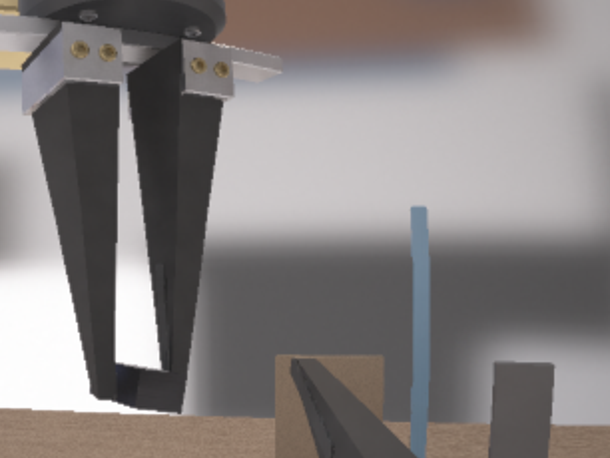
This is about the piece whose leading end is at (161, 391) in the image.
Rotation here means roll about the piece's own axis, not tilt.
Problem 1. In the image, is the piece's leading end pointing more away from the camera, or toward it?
Toward
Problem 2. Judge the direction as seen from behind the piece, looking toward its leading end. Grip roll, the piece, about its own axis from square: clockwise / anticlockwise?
Anticlockwise
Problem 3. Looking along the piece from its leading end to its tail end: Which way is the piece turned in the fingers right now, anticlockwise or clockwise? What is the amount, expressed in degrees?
Clockwise, 13°
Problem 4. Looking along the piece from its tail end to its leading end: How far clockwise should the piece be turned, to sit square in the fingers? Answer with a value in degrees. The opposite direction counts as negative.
13
